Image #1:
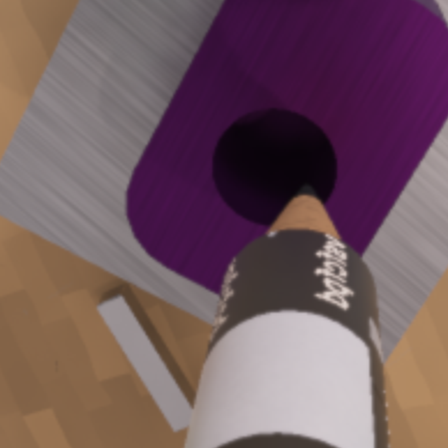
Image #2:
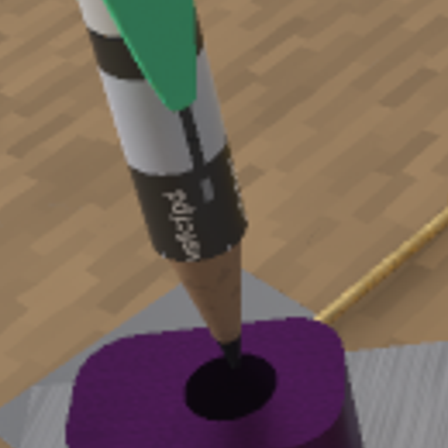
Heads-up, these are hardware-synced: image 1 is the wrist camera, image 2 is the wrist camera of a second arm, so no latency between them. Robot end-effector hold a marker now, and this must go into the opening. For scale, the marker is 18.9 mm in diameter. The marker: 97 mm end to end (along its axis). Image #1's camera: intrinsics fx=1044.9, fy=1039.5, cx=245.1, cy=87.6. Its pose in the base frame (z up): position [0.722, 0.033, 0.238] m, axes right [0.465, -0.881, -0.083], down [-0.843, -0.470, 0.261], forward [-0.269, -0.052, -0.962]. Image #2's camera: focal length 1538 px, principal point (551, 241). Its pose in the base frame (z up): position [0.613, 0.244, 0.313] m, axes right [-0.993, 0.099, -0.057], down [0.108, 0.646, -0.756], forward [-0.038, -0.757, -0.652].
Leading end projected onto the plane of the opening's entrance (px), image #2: (235, 365)
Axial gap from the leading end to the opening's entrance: 0 mm
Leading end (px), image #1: (306, 190)
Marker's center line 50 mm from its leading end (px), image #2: (185, 179)
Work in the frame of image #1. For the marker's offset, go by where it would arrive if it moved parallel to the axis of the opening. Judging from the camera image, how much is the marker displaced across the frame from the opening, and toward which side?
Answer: 5 mm toward the right
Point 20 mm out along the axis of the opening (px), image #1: (266, 217)
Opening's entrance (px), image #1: (274, 168)
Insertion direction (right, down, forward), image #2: [0.06, 0.76, 0.65]
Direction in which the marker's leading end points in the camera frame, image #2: [0.06, 0.76, 0.65]
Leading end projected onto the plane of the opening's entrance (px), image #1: (306, 190)
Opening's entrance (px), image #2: (230, 386)
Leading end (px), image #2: (235, 364)
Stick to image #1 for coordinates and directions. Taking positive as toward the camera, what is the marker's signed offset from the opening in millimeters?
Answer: -3 mm
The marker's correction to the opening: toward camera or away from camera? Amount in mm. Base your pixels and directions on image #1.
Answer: Toward camera, 3 mm.
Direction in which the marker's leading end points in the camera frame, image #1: [0.08, -0.26, 0.96]
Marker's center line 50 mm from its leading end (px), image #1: (294, 353)
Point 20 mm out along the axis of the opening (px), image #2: (211, 316)
